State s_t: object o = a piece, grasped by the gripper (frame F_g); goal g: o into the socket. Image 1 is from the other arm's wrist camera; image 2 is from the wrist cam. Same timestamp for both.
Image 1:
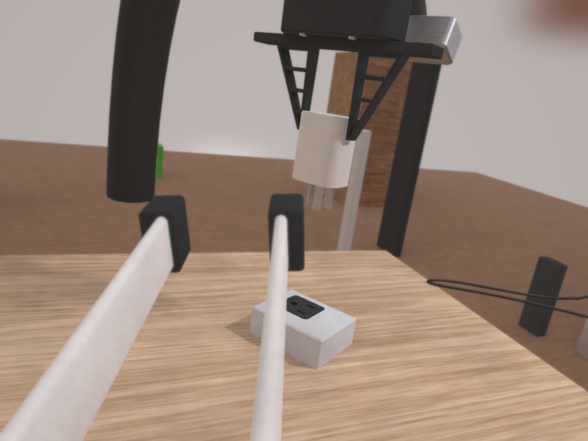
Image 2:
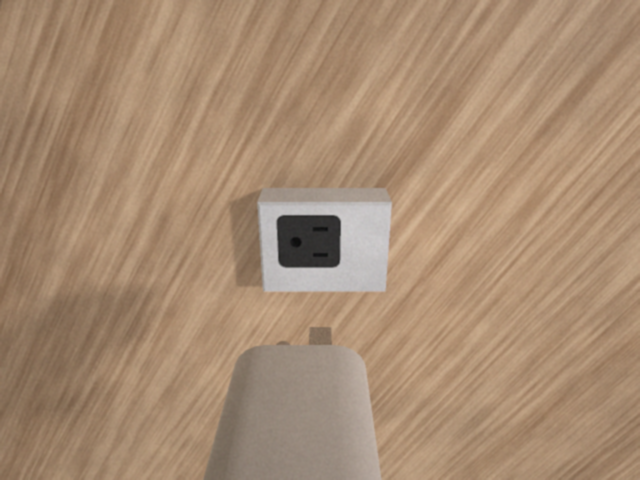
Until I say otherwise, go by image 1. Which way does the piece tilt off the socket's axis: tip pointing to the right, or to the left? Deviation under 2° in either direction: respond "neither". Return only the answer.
neither
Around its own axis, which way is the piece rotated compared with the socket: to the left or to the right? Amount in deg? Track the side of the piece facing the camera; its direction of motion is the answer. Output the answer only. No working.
0.0°
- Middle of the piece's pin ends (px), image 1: (315, 207)
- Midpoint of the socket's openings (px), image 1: (300, 306)
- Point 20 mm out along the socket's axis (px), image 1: (304, 281)
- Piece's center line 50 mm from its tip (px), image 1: (327, 132)
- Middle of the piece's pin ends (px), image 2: (303, 346)
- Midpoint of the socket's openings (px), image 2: (308, 242)
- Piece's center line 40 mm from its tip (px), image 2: (296, 461)
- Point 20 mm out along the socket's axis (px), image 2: (307, 262)
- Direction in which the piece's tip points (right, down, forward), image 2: [0.00, -0.40, 0.92]
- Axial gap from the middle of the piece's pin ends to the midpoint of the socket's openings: 75 mm
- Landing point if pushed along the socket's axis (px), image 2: (309, 242)
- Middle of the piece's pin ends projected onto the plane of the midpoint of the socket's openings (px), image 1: (300, 306)
